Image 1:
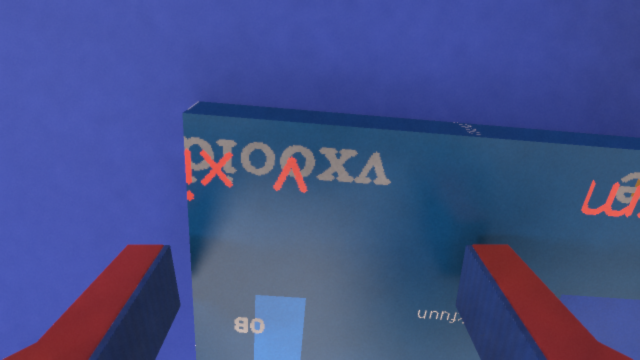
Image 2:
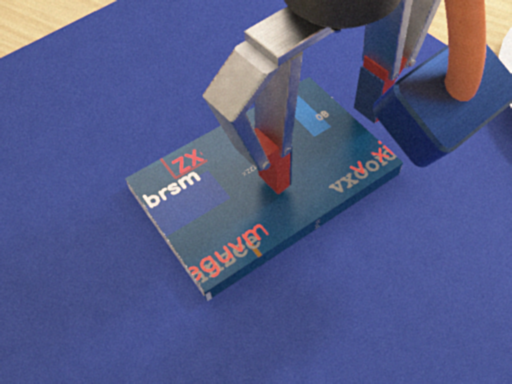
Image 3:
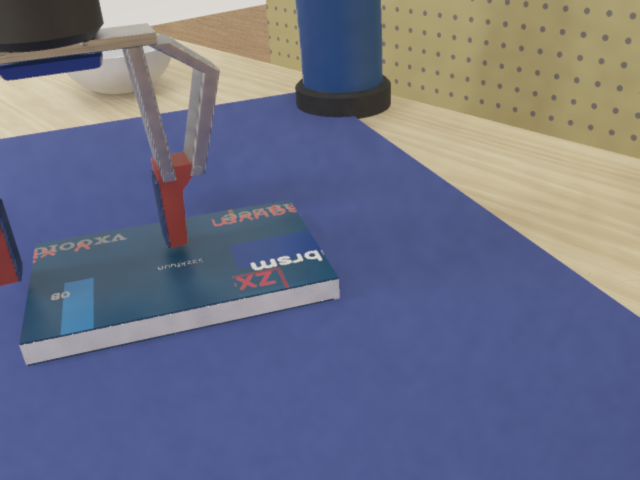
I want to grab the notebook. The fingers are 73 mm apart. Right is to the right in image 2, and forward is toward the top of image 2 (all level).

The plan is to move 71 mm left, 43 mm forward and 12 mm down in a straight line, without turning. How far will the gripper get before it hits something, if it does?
About 42 mm
